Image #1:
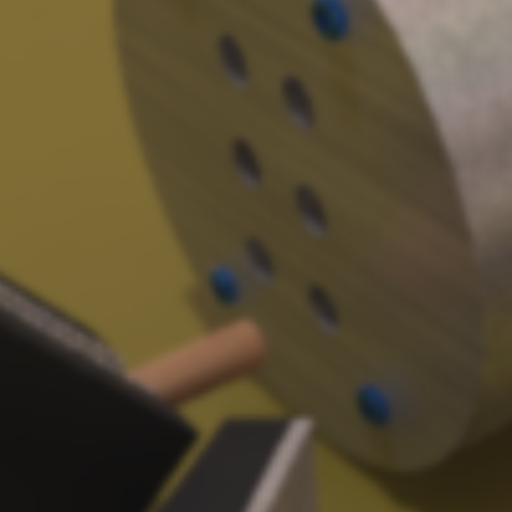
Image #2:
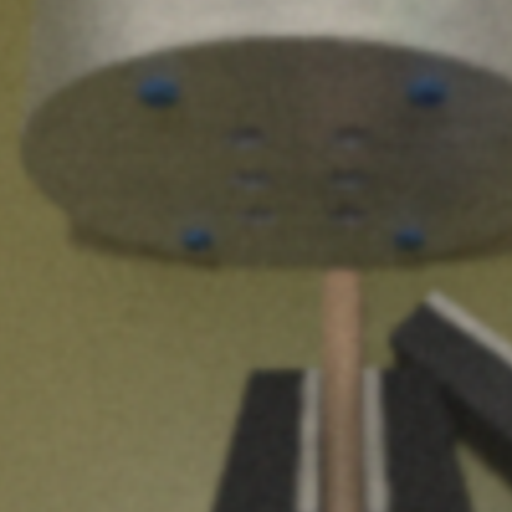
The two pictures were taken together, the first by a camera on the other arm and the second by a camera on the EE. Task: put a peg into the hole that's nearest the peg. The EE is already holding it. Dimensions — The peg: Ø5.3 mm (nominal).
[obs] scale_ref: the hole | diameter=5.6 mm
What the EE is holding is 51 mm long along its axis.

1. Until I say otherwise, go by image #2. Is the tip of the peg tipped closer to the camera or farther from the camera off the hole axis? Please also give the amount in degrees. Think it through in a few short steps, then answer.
If it were straight, the peg would be seen about 70° from end-on
It's seen about 69° from end-on
Its back end leans 70 - 69 = 1° closer to the camera, so its tip points farther from the camera
=> 1° farther
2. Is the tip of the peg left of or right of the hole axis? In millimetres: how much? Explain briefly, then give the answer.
Tip at (342, 273), hole at (348, 216)
Gap along the axis ≈ 7.8 mm
Pushed straight in, it lands at (342, 218)
Its miss has a component of 6.2 px left
Scale that way ≈ 7.53 px/mm
Offset = 6.2 / 7.53 = 0.8 mm
=> 0.8 mm left
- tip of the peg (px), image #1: (258, 341)
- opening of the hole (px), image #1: (323, 309)
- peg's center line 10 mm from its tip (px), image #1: (175, 379)
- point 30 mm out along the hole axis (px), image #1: (73, 430)
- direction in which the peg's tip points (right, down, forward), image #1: [0.73, -0.35, 0.59]
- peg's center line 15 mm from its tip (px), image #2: (342, 383)
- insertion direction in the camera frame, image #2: [0.00, -0.92, 0.39]
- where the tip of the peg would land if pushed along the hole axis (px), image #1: (320, 311)
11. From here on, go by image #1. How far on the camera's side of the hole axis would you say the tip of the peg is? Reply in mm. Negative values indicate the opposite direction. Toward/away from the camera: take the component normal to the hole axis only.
-1.1
